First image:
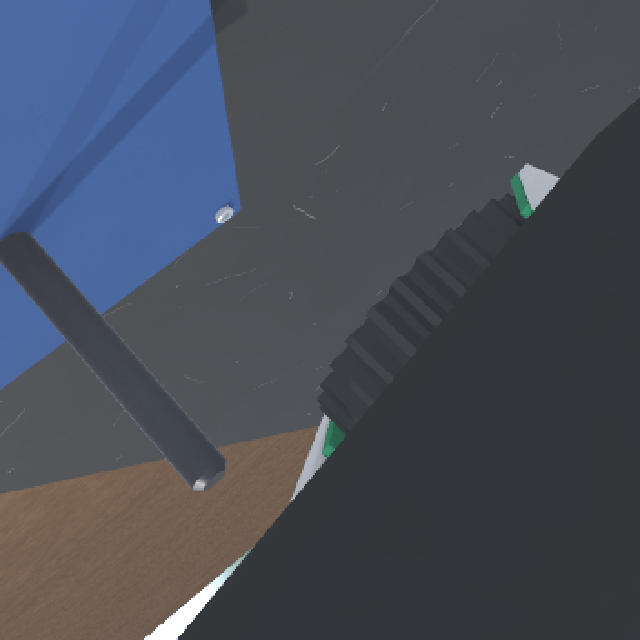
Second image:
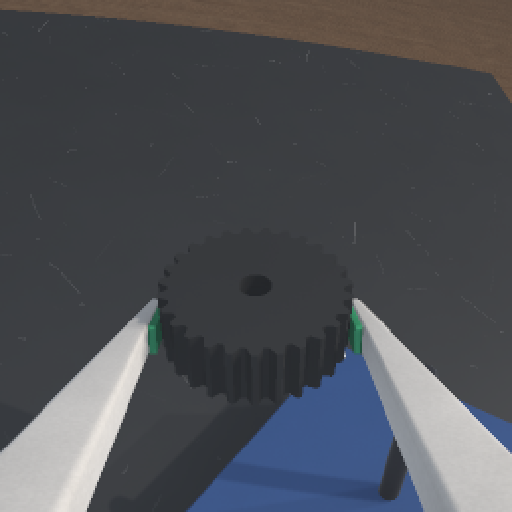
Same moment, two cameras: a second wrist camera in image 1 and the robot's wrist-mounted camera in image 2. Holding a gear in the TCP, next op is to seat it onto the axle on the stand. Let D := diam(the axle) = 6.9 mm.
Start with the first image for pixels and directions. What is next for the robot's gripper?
Move the gear 42.2 mm left and 9.6 mm away from the camera. Then slide it straight on.
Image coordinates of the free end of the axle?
[214, 480]
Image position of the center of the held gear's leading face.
[424, 303]
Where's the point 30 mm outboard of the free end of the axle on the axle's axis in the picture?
[341, 628]
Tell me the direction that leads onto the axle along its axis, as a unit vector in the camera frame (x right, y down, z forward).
[-0.70, -0.66, 0.29]
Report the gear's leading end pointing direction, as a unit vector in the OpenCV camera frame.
[-0.71, -0.63, 0.29]
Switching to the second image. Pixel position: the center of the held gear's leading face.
[255, 334]
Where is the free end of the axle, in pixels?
[426, 371]
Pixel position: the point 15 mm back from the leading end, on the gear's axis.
[255, 287]
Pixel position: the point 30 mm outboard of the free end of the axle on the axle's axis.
[451, 278]
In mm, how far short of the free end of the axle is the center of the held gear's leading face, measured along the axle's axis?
4.9 mm
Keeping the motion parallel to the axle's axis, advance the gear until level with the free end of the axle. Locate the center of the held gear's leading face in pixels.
[254, 348]
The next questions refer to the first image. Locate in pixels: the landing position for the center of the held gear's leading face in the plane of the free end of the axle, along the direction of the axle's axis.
[402, 282]
